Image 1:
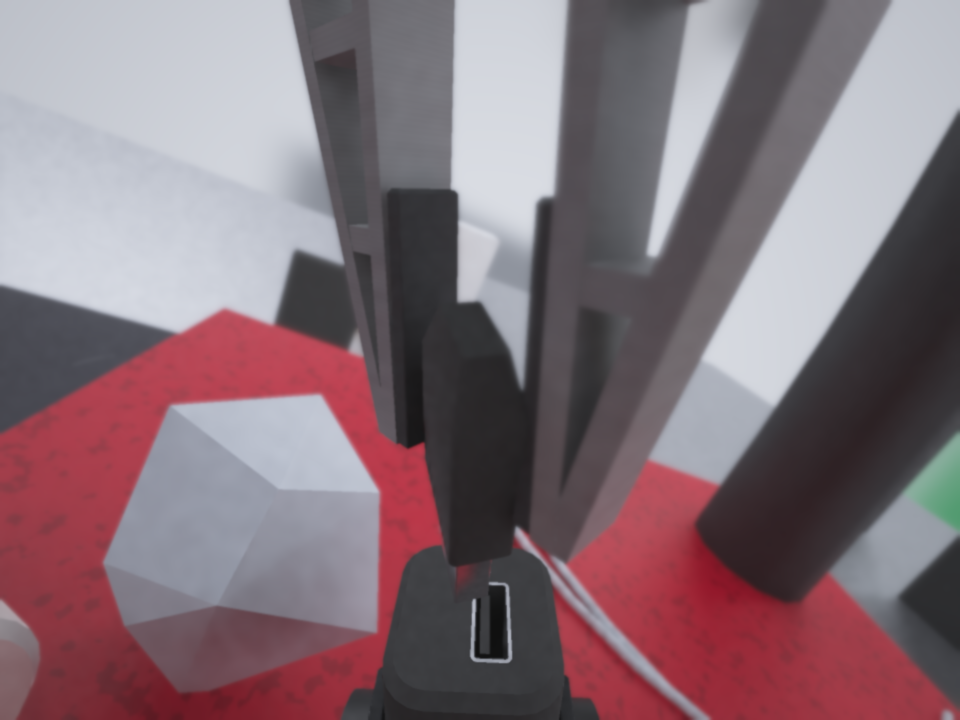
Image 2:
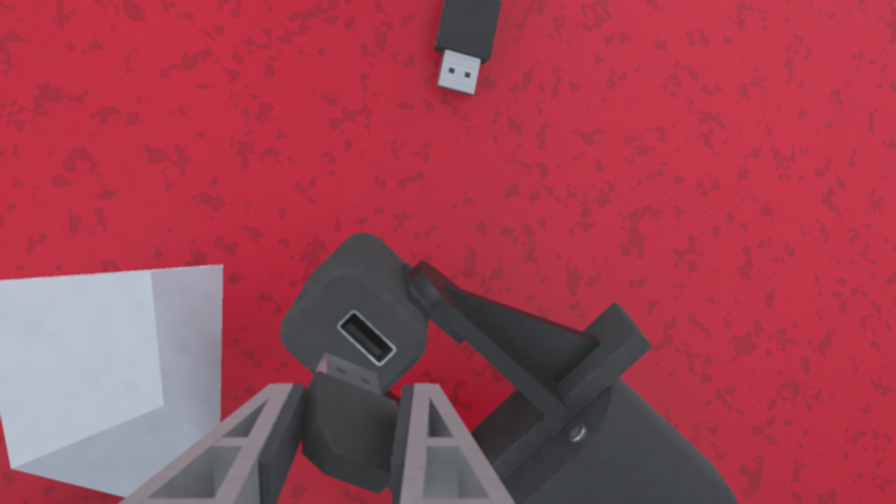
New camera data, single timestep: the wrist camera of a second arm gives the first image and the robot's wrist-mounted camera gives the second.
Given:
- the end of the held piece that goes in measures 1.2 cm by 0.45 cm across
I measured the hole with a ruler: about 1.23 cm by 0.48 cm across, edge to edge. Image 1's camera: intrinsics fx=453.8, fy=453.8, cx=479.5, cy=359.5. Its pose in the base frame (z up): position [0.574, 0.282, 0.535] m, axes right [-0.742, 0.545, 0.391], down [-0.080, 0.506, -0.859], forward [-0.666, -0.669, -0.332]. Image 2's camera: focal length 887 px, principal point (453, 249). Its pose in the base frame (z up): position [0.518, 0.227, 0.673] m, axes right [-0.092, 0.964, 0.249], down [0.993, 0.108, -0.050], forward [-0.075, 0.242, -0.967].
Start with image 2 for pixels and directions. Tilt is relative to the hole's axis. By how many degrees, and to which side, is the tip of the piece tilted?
11° to the left
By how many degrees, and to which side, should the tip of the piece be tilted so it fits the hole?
11° to the right
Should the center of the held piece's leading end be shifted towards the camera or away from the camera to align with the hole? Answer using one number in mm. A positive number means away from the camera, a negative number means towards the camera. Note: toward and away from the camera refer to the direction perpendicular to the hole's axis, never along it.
-4
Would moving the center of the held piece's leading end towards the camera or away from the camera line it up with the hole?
towards
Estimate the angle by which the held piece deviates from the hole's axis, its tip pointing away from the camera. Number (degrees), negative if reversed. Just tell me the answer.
-4
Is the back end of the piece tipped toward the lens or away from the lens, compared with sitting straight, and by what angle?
Away from the lens, 4°
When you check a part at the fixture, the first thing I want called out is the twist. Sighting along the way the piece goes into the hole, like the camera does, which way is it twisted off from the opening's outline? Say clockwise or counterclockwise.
counterclockwise
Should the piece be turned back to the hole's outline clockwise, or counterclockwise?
clockwise
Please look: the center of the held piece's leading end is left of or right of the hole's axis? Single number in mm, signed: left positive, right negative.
+2
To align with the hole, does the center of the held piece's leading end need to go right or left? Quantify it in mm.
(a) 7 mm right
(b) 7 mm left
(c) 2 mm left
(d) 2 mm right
d
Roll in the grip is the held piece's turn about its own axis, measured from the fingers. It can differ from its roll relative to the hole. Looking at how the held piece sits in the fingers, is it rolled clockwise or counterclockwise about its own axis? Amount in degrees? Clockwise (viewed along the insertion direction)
clockwise, 29 deg
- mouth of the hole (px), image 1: (491, 619)
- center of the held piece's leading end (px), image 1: (461, 559)
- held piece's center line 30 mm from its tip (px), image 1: (469, 385)
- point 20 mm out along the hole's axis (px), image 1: (496, 510)
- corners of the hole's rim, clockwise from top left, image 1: (476, 584), (505, 585), (508, 660), (473, 658)
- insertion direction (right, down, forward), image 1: [-0.03, 0.93, 0.36]
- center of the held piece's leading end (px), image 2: (346, 371)
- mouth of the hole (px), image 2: (366, 338)
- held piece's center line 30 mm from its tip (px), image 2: (354, 451)
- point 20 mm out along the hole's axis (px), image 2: (357, 370)
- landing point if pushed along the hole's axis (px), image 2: (352, 352)
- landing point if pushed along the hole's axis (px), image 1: (460, 618)
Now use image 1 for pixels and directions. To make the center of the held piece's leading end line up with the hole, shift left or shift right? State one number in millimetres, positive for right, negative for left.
+5
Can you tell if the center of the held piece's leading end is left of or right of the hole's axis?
left
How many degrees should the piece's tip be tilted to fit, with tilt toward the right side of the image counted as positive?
2°
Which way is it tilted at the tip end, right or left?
left
